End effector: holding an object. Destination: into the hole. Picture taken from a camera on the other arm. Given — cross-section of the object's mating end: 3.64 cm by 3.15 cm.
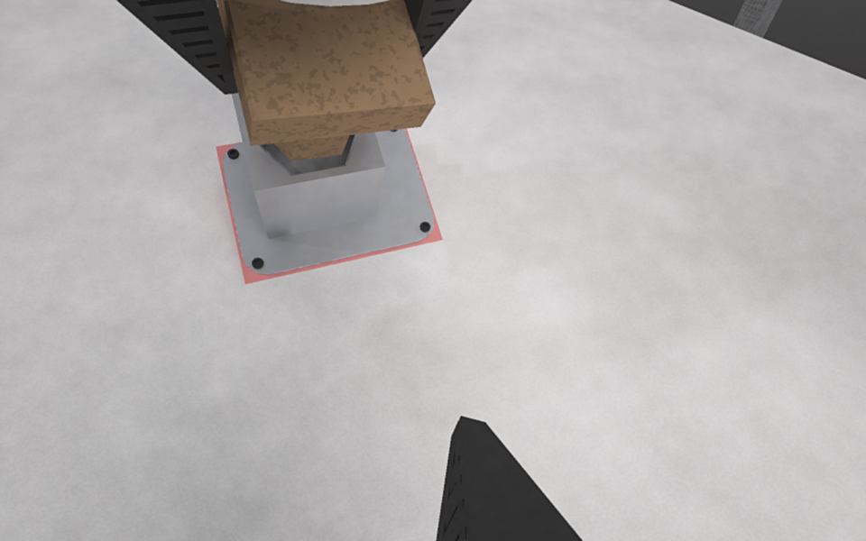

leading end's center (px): (306, 117)
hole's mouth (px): (308, 128)
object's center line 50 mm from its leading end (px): (326, 30)
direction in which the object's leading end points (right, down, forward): [-0.32, 0.23, 0.92]
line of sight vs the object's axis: 29°
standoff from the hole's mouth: 5 mm
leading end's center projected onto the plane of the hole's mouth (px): (307, 124)
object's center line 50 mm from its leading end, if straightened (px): (297, 12)
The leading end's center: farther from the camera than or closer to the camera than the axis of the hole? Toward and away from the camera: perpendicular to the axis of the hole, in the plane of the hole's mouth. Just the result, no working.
farther
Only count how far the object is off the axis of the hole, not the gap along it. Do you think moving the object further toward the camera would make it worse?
No
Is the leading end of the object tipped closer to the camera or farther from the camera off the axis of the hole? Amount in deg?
farther, 6°
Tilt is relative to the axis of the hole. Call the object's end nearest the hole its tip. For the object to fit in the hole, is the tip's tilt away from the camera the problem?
Yes
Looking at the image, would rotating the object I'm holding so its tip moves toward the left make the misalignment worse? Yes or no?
Yes
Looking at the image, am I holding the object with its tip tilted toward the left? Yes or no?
Yes
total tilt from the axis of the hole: 10°
